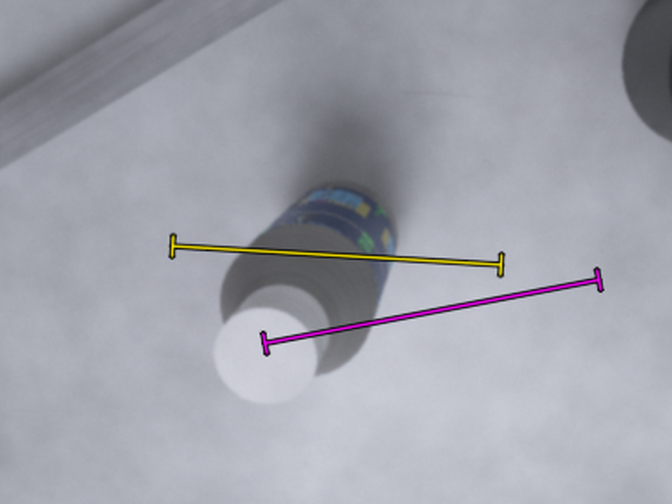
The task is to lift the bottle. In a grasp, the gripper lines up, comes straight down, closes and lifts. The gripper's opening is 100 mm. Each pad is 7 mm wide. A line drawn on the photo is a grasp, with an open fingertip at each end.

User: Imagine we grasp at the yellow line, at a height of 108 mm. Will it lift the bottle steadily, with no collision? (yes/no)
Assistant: no
